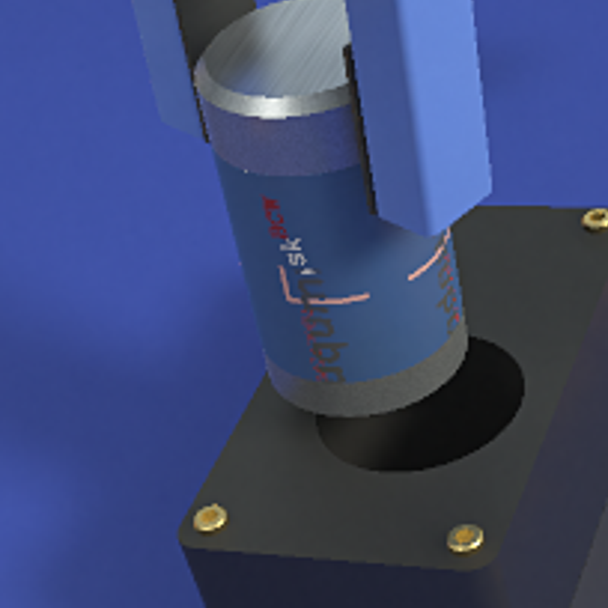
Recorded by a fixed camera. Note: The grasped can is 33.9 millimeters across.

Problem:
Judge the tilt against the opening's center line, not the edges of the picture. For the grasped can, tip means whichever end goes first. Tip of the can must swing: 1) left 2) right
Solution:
2

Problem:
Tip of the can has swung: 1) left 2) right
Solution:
1

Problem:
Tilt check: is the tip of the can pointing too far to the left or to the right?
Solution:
left

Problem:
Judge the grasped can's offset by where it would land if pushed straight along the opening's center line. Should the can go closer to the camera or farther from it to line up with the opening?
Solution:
Closer

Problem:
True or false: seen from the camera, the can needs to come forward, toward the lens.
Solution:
True

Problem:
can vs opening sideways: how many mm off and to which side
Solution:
6.3 mm, left

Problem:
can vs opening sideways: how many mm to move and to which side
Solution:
6.3 mm, right

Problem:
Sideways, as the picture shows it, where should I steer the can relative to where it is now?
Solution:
Further right
